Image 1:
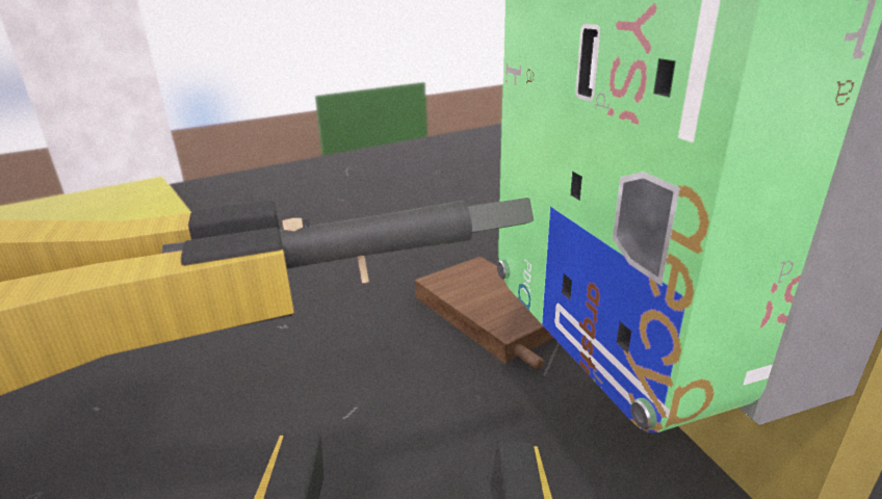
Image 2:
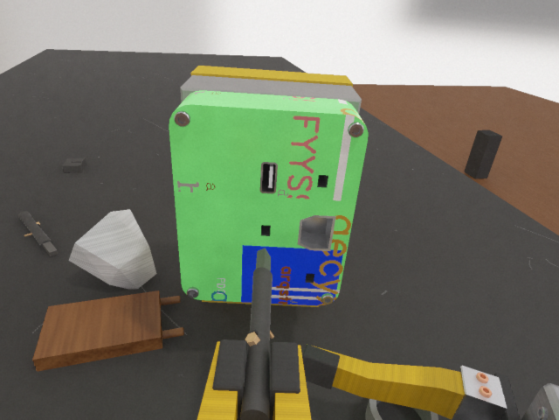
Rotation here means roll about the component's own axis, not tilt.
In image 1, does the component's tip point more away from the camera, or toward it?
away
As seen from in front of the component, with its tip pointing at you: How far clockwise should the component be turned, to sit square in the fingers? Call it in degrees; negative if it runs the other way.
-29.3
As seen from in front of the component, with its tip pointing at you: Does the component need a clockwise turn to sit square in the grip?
no
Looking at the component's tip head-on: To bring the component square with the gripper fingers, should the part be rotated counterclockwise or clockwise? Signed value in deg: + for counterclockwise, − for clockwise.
+29.3
